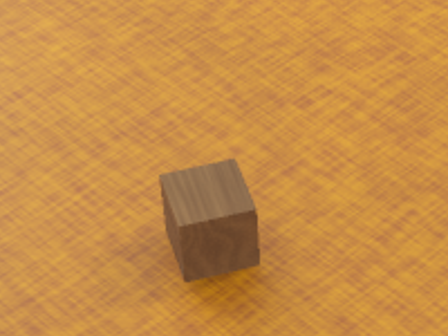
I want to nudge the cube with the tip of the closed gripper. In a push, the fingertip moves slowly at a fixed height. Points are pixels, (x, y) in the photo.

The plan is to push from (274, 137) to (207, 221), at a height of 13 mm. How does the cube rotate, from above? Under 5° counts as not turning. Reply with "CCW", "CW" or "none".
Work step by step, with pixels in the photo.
In the photo, it goes mostly down.
The center of mass is at (210, 220).
The push's line passes through the center of mass.
Pushing down, through the center of mass, slides it with almost no turn.
Answer: none
